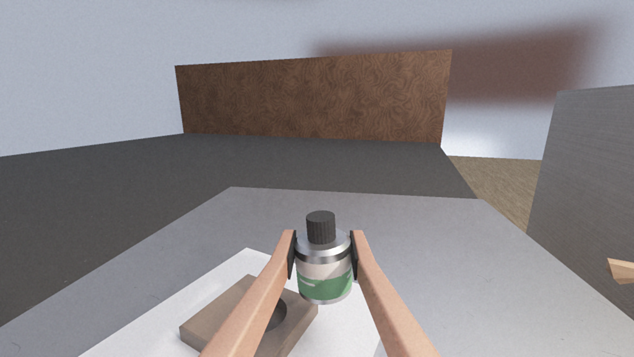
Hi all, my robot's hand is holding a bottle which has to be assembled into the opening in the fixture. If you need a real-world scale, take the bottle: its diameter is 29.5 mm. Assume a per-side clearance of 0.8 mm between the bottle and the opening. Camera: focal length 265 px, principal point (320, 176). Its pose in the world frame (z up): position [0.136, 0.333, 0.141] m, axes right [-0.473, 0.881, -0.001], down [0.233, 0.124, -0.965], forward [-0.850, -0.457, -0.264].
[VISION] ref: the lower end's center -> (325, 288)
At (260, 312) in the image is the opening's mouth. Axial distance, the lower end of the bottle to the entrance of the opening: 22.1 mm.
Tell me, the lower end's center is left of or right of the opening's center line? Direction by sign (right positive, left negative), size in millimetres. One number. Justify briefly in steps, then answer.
Lower end at (325, 288), opening at (260, 312)
Gap along the axis ≈ 22.1 mm
Pushed straight in, it lands at (325, 321)
Its miss has a component of 64.2 px right
Scale that way ≈ 1.74 px/mm
Offset = 64.2 / 1.74 = 36.9 mm
Final answer: 36.9

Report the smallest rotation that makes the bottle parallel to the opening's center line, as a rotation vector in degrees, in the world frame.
[-3, -2, 0]

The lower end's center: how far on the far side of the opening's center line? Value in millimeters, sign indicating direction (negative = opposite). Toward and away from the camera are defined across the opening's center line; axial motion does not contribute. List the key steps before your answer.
Lower end at (325, 288), opening at (260, 312)
Gap along the axis ≈ 22.1 mm
Pushed straight in, it lands at (325, 321)
Its miss has a component of 15.7 px toward the camera
Scale that way ≈ 1.32 px/mm
Offset = 15.7 / 1.32 = 11.9 mm
Final answer: -11.9

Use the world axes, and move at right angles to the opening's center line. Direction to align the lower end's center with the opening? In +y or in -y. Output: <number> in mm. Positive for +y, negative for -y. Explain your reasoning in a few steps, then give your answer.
Move right ≈ -36.9 mm, along [-0.58, 0.81, 0.00]
Move away from the camera ≈ 11.9 mm, along [-0.81, -0.58, 0.00]
y: -36.9 × 0.81 + 11.9 × -0.58 = -36.8 mm
Final answer: -36.8

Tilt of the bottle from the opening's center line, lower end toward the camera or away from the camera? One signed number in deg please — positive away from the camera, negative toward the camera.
-1

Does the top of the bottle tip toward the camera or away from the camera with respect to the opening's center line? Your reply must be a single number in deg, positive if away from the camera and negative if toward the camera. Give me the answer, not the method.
1

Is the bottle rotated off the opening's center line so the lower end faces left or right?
Right

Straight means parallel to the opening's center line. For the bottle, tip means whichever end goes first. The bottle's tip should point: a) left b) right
a

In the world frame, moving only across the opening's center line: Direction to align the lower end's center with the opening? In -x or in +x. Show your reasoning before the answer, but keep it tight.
Move right ≈ -36.9 mm, along [-0.58, 0.81, 0.00]
Move away from the camera ≈ 11.9 mm, along [-0.81, -0.58, 0.00]
x: -36.9 × -0.58 + 11.9 × -0.81 = 11.8 mm
Final answer: +x

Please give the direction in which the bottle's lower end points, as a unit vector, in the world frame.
[-0.03, 0.06, -1.00]

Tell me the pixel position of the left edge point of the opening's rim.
(233, 314)

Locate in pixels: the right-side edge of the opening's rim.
(287, 309)

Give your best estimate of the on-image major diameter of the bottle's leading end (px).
47 px

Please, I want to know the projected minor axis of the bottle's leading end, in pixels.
31 px

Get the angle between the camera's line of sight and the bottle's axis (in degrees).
52°

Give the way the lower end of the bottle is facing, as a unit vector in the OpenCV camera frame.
[0.06, 0.96, 0.26]

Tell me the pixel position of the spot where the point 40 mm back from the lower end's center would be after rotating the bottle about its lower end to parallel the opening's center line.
(325, 220)
